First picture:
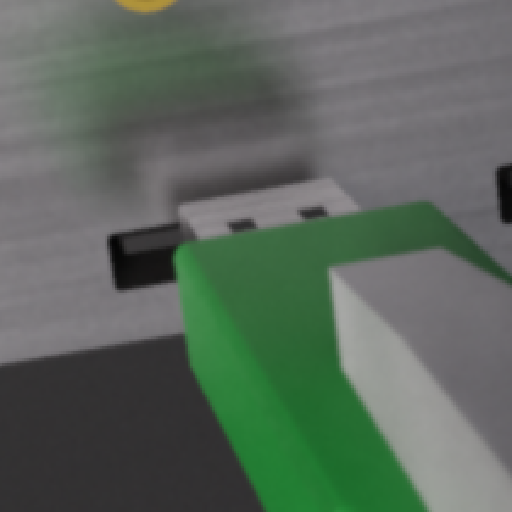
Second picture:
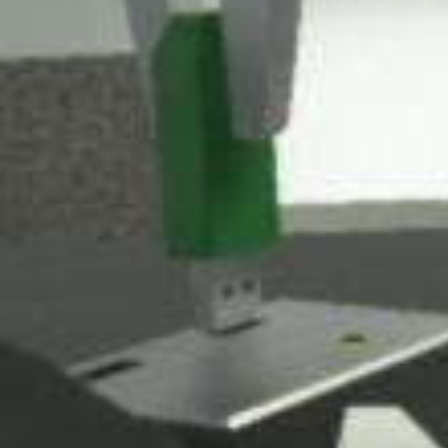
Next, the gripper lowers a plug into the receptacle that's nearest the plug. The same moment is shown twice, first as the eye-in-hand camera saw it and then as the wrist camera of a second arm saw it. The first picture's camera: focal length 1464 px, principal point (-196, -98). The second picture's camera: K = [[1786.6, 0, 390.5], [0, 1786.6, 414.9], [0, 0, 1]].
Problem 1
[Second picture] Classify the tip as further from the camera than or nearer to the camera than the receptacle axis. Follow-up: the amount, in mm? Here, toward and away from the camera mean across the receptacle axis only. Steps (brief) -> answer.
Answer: The second picture: tip at (229, 323), receptacle at (237, 327)
The first picture: tip at (258, 217), receptacle at (188, 250)
Let g be the gap along the axis, d the offset away from the second picture's camera, and s the offset to the right in the second picture
s ≈ -1.2 mm
In the second picture it looks 0.8 mm out along the axis: 0.98 g + 0.22 d = 0.8
In the first picture it looks 5.9 mm across the axis (right is positive): -0.94 d - 0.33 s = 5.9
Solving: g = 2.1 mm, d = -5.9 mm
So: nearer, 5.9 mm
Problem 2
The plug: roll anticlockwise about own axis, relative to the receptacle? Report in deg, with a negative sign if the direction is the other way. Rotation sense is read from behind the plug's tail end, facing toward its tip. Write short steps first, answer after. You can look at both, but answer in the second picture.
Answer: Across its tip, its midline runs from (218, 321) to (240, 324)
Matched to the receptacle, that would run from (218, 321) to (240, 324)
So it's rolled about 0°
So: 0
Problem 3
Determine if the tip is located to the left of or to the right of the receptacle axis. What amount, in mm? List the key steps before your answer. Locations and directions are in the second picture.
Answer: Tip at (229, 323), receptacle at (237, 327)
Gap along the axis ≈ 2.1 mm
Pushed straight in, it lands at (230, 335)
Its miss has a component of 7.6 px to the left
Scale that way ≈ 6.17 px/mm
Offset = 7.6 / 6.17 = 1.2 mm
So: left, 1.2 mm
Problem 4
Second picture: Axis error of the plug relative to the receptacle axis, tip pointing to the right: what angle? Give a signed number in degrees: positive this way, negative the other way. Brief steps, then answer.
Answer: Tip at (229, 323)
30 mm back along its center line: (216, 135)
If it were straight, that would be at (215, 135)
The difference has a component of 1.0 px to the right
At about 6.43 px/mm, that's 1.0 / 6.43 = 0.2 mm
Its tail end leans asin(0.2 / 30) = 0° that way
So: 0
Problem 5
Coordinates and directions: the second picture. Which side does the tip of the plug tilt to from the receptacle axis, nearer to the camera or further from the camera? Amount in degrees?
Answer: further, 1°
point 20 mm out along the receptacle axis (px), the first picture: (265, 379)
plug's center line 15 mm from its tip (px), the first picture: (325, 305)
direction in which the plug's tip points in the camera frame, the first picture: [0.00, -0.19, 0.98]
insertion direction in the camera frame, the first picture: [0.00, -0.20, 0.98]
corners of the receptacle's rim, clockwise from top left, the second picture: (201, 334), (248, 318), (272, 320), (225, 336)
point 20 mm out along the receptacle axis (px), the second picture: (228, 206)
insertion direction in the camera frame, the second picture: [0.05, 0.96, 0.27]
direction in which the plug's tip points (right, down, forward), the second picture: [0.04, 0.96, 0.28]
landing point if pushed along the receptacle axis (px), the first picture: (250, 206)
